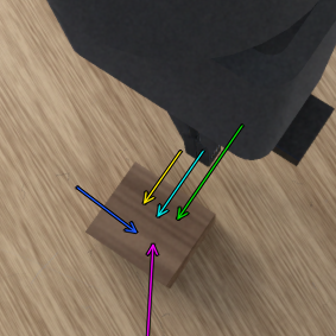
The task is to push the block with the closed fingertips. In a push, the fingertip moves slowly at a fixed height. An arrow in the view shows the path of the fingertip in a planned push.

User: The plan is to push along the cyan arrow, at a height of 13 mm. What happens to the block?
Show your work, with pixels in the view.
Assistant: The push goes from [203, 150] to [158, 215].
In the view, it goes mostly down.
The center of mass is at [153, 226].
The push's line passes through the center of mass.
Pushing down, through the center of mass, slides it with almost no turn.
Answer: It slides along with almost no turn.
